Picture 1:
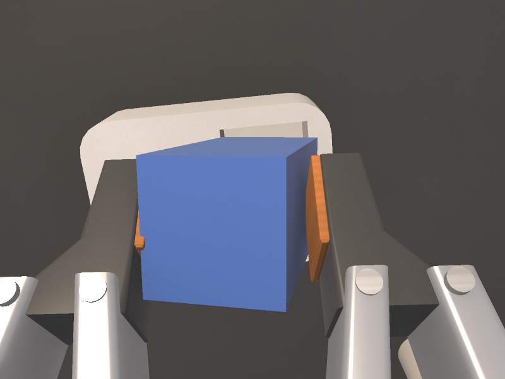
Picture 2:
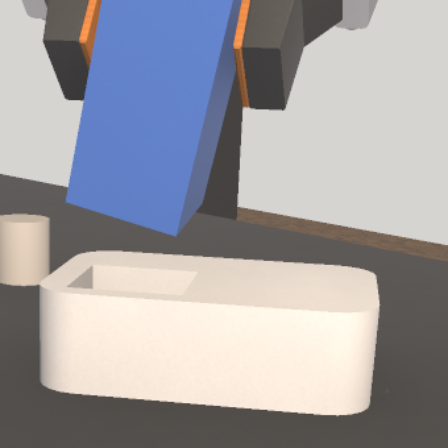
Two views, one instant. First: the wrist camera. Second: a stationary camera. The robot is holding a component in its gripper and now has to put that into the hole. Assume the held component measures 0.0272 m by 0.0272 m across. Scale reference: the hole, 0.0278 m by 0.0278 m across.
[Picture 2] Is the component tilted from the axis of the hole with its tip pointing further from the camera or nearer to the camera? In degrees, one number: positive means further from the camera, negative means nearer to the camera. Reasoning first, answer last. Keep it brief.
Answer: If it were straight, the component would be seen about 82° from end-on
It's seen about 70° from end-on
Its back end leans 82 - 70 = 12° nearer to the camera, so its tip points further from the camera
Answer: +12

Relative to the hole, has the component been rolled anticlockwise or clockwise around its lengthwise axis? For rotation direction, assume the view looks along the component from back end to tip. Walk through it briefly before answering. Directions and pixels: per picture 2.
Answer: Across its tip, its midline runs from (84, 186) to (190, 219)
Matched to the hole, that would run from (83, 187) to (190, 217)
So it's rolled about 4° clockwise
Answer: clockwise

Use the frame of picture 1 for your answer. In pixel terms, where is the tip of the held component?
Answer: (269, 184)

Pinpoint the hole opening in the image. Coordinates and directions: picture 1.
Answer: (267, 167)

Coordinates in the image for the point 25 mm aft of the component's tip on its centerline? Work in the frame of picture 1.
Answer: (249, 201)

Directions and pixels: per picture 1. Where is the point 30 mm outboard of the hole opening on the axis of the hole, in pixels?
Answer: (271, 198)

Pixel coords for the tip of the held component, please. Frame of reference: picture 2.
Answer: (136, 202)

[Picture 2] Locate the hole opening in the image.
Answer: (135, 279)

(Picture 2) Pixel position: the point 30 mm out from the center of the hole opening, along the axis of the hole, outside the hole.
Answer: (138, 155)

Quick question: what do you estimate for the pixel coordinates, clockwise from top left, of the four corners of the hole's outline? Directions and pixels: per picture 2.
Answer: (66, 287), (93, 264), (198, 271), (182, 295)

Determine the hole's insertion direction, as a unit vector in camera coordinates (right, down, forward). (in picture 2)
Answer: [-0.04, 0.95, 0.32]

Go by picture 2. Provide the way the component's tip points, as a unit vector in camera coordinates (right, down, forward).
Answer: [-0.22, 0.84, 0.50]

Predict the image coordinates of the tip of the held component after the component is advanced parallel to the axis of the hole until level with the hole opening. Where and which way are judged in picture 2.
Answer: (134, 279)

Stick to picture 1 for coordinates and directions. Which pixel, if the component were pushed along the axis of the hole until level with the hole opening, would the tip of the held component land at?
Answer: (267, 166)

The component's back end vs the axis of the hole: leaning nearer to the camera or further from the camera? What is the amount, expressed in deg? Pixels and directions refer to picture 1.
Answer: 10° nearer

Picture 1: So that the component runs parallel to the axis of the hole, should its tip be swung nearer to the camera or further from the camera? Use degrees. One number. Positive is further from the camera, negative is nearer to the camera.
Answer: -10

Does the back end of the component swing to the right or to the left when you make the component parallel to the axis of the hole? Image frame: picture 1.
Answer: right
